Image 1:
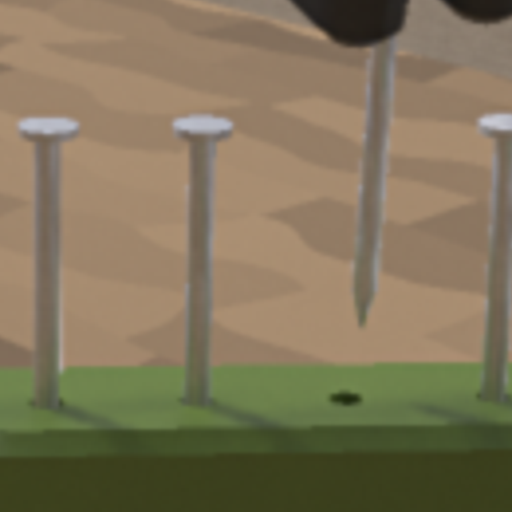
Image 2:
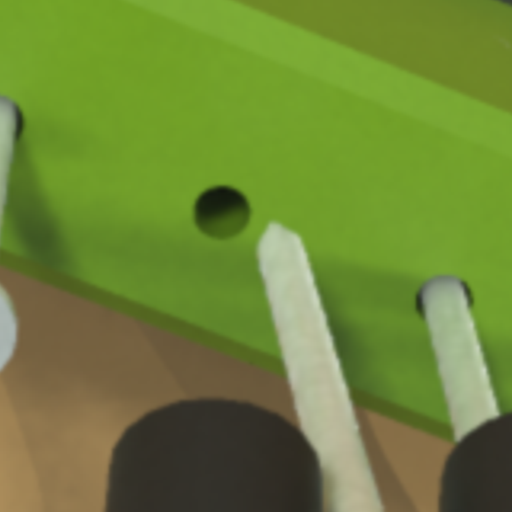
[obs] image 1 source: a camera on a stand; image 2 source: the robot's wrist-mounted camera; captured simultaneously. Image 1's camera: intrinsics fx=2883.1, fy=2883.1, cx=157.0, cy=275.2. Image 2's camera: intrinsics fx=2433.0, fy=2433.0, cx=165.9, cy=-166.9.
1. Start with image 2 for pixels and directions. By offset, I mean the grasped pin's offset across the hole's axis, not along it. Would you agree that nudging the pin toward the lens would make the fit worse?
Yes
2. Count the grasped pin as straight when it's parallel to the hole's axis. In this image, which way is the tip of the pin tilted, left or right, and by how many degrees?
Left, 3 degrees
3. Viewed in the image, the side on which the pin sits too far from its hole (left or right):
Right
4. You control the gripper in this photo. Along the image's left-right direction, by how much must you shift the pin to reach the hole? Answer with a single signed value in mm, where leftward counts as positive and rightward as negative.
+3.0 mm
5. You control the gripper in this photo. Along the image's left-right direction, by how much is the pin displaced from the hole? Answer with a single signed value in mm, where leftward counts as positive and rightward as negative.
-3.0 mm
